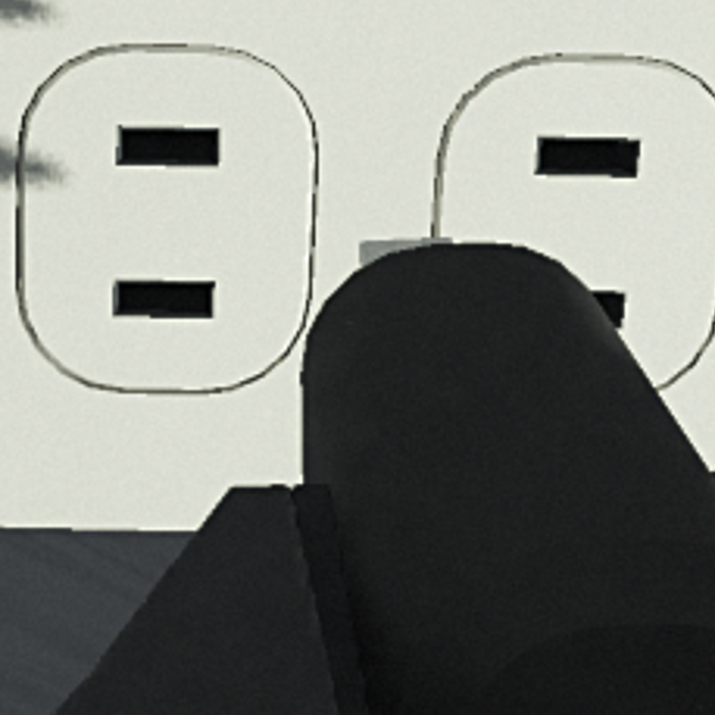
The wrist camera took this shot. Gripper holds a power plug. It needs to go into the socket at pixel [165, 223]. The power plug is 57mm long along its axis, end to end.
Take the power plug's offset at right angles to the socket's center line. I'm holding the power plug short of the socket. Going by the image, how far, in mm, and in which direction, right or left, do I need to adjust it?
16.0 mm, left
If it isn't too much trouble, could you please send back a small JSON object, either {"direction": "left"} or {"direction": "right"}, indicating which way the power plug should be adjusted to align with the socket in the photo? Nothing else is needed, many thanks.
{"direction": "left"}
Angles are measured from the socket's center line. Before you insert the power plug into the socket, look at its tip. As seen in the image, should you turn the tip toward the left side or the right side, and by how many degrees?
The right side, 3 degrees
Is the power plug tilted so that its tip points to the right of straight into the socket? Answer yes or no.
no
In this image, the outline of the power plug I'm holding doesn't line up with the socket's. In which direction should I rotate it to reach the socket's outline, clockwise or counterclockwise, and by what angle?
Clockwise, 4°.
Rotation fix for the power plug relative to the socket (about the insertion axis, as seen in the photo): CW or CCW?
CW
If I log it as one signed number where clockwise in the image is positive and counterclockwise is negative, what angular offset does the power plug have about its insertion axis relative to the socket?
-4°
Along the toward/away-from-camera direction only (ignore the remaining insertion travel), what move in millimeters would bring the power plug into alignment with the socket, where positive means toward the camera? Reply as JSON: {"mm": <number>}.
{"mm": 3.5}
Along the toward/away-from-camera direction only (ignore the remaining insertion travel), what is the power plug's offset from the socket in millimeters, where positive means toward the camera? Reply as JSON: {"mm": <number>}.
{"mm": -3.5}
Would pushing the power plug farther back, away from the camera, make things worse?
Yes
